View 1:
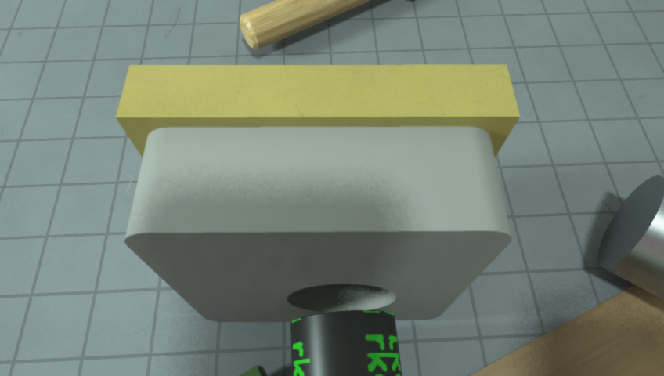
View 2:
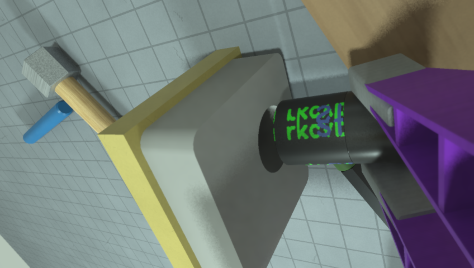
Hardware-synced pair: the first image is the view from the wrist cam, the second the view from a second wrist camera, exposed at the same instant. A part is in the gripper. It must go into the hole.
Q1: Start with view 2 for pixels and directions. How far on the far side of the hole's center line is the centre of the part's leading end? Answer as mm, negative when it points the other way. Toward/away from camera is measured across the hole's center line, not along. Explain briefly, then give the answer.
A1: View 2: leading end at [286, 132], hole at [274, 139]
View 1: leading end at [342, 319], hole at [341, 299]
Let g be the gap along the axis, d the offset away from view 2's camera, and s the offset downward in view 2
s ≈ -2.6 mm
In view 2 it looks 4.8 mm out along the axis: 0.9 g + 0.44 d + 0.01 s = 4.8
In view 1 it looks 0.2 mm across the axis (right is positive): -0.58 d - 0.82 s = 0.2
Solving: g = 3.7 mm, d = 3.3 mm
Final answer: +3.3
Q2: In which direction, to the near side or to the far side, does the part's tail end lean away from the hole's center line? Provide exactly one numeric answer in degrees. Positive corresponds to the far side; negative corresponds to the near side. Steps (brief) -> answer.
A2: If it were straight, the part would be seen about 66° from end-on
It's seen about 67° from end-on
Its tail end leans 67 - 66 = 1° to the far side, so its leading end points to the near side
Final answer: +1
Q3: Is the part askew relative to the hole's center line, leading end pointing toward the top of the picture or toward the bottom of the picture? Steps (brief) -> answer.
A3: Leading end at [286, 132]
30 mm back along its center line: [366, 126]
If it were straight, that would be at [366, 133]
The difference has a component of 7.1 px toward the top of the picture
At about 2.86 px/mm, that's 7.1 / 2.86 = 2.5 mm
Its tail end leans asin(2.5 / 30) = 5° that way, so its leading end points toward the bottom of the picture
Final answer: down
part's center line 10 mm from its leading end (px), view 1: [345, 361]
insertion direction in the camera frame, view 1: [-0.01, -0.88, 0.48]
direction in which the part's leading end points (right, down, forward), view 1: [-0.07, -0.90, 0.42]
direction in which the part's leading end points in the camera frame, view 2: [-0.85, 0.07, 0.52]
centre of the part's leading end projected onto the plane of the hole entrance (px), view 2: [278, 132]
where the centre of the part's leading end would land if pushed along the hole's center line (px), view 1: [342, 304]
